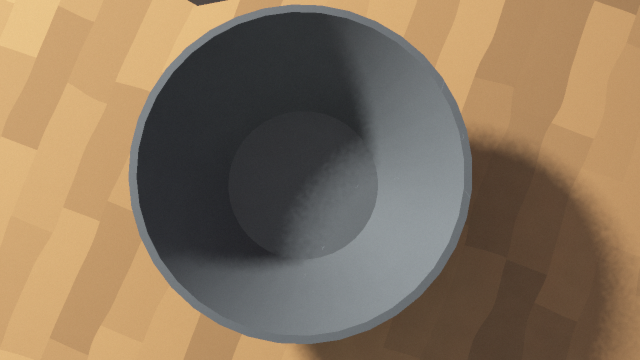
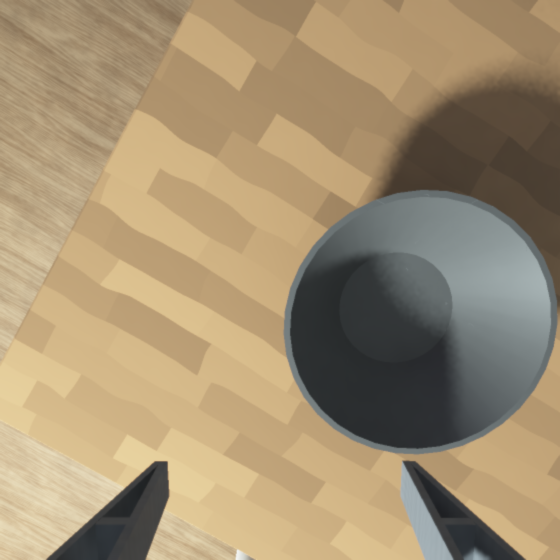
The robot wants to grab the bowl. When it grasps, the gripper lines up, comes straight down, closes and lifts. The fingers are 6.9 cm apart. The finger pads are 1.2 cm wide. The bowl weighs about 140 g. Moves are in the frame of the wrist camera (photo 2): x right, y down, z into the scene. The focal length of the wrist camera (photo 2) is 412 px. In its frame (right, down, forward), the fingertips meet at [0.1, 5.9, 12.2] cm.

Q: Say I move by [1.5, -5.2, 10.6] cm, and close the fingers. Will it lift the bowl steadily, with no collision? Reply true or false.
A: false
